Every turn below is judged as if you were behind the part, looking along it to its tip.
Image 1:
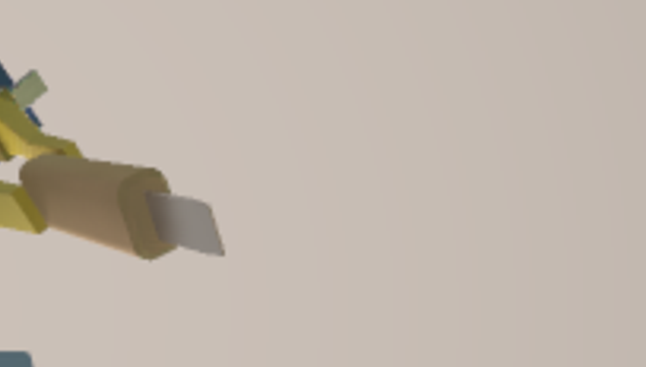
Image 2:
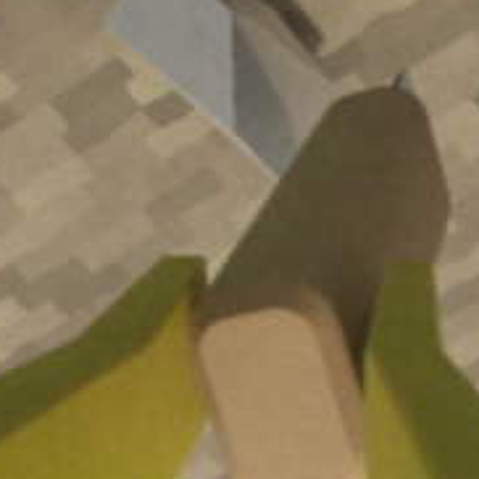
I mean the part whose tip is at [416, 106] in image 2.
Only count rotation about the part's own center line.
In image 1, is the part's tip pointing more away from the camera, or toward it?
toward

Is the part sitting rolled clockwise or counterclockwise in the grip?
counterclockwise
